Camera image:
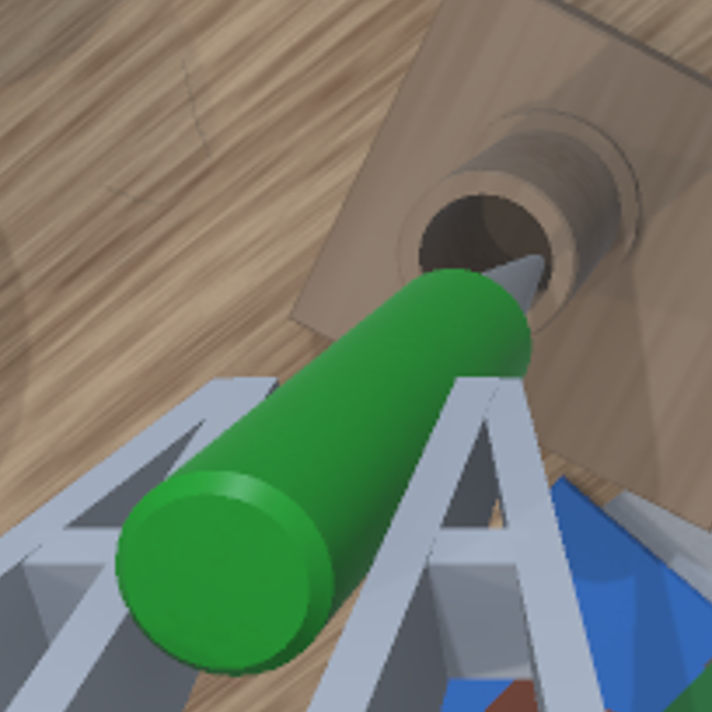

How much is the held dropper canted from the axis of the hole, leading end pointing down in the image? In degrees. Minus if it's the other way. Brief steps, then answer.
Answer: Leading end at [535, 262]
50 mm back along its center line: [358, 440]
If it were straight, that would be at [381, 429]
The difference has a component of 11.8 px down in the image
At about 13.83 px/mm, that's 11.8 / 13.83 = 0.9 mm
Its back end leans asin(0.9 / 50) = 1° that way, so its leading end points up in the image
Final answer: -1
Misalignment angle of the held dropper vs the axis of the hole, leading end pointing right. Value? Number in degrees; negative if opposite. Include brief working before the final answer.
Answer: Leading end at [535, 262]
50 mm back along its center line: [358, 440]
If it were straight, that would be at [381, 429]
The difference has a component of 23.5 px left
At about 14.41 px/mm, that's 23.5 / 14.41 = 1.6 mm
Its back end leans asin(1.6 / 50) = 2° that way, so its leading end points right
Final answer: 2
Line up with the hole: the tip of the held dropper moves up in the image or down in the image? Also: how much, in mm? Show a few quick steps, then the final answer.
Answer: Leading end at [535, 262], hole at [486, 260]
Gap along the axis ≈ 1.3 mm
Pushed straight in, it lands at [538, 259]
Its miss has a component of 0.2 px up in the image
Scale that way ≈ 9.85 px/mm
Offset = 0.2 / 9.85 = 0.0 mm
Final answer: 0.0 mm
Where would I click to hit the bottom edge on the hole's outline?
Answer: [489, 324]
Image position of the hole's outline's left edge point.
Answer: [419, 259]
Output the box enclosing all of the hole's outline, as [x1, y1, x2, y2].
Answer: [419, 194, 552, 324]
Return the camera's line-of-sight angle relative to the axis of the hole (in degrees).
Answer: 19°
